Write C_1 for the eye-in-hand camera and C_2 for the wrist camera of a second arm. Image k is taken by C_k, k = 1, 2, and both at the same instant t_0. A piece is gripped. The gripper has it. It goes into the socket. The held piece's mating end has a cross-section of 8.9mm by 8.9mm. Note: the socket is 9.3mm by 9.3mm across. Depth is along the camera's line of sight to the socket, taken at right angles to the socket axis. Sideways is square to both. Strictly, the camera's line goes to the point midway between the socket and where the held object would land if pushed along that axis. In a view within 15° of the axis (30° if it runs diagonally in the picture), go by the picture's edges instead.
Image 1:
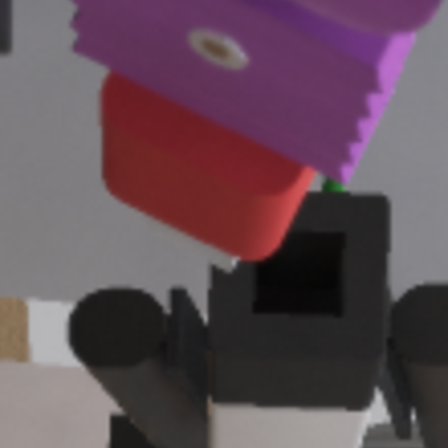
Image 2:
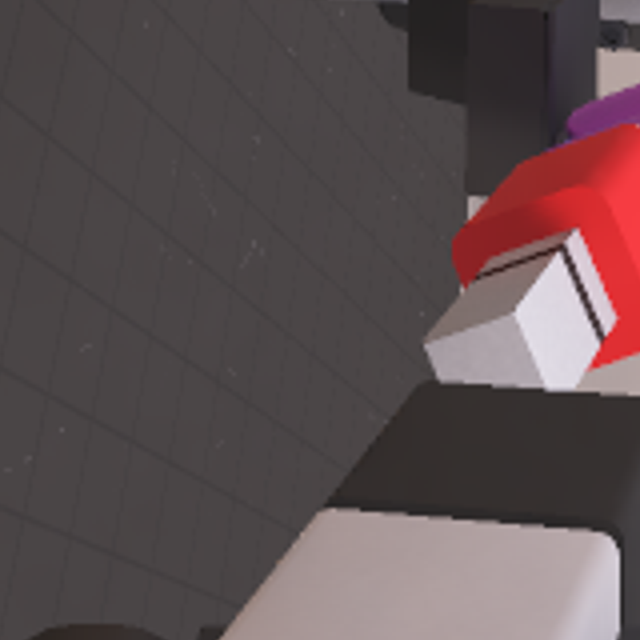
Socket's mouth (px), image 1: [299, 272]
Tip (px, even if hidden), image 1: [208, 212]
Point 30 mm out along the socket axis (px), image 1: [312, 156]
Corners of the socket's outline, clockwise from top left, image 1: [256, 228], [345, 232], [343, 317], [253, 313]
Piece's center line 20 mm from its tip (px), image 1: [220, 139]
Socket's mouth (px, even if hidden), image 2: [543, 522]
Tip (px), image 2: [489, 377]
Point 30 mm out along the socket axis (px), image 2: [625, 361]
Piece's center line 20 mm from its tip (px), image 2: [560, 278]
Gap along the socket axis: 20 mm
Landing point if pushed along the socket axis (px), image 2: [415, 486]
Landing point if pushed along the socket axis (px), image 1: [210, 284]

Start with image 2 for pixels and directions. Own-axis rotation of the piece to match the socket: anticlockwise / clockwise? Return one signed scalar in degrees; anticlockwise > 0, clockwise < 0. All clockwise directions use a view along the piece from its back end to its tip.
+23.5

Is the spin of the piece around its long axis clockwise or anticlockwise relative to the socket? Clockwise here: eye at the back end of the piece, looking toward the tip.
Clockwise

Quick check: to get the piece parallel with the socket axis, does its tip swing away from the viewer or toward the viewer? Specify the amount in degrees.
Toward, 5.6°

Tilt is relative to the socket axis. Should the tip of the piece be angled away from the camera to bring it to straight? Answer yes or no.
no

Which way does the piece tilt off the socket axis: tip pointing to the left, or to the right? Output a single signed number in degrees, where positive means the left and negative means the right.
+1.0

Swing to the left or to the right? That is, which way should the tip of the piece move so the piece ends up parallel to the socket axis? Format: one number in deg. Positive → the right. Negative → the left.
+1.0

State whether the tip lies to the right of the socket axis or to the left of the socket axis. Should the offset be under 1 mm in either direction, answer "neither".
Left

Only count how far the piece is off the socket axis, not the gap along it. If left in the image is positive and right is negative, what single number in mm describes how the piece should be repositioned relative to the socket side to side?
-9 mm

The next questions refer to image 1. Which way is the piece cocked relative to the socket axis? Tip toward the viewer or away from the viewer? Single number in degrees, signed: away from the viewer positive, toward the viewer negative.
+4.3
